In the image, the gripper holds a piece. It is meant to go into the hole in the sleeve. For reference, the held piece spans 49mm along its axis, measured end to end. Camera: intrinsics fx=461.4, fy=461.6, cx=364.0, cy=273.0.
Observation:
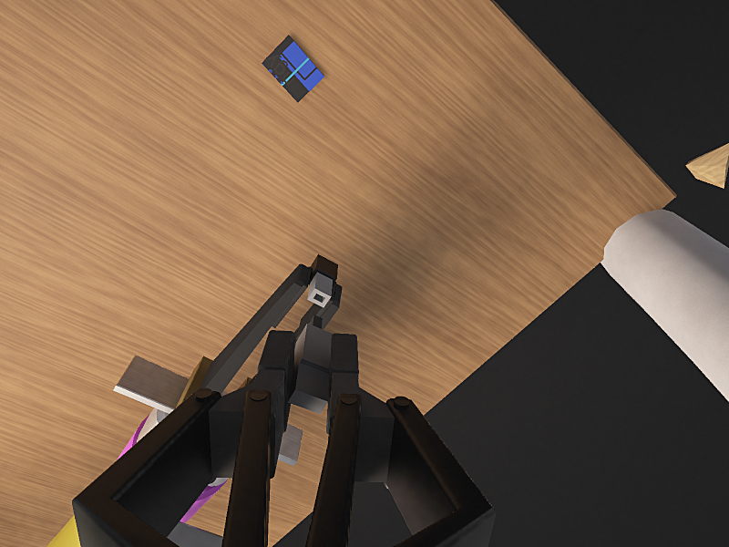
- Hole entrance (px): [319, 298]
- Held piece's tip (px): [317, 318]
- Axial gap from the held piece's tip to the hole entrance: 10.0 mm
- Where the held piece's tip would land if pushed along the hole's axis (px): [318, 305]
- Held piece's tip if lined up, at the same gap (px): [317, 310]
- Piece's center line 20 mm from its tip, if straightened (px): [313, 347]
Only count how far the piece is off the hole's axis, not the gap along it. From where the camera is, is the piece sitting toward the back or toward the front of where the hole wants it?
back
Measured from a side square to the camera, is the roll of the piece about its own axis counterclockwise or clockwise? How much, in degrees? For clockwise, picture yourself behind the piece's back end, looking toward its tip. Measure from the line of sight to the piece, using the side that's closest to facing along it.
Hard to tell from this view: probably between 26 deg clockwise and 6 deg counterclockwise. I'd look again from closer, or from another side.
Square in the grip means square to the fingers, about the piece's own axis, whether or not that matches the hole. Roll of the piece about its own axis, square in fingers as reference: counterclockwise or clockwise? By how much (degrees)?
Can't tell exactly from this view: somewhere between 28 deg clockwise and 3 deg counterclockwise. I'd look again from closer, or from another side.
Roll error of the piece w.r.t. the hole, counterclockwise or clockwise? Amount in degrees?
Can't tell exactly from this view: probably between 23 deg clockwise and 8 deg counterclockwise. A closer look or another angle would help.
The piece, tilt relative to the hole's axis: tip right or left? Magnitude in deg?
1 deg left
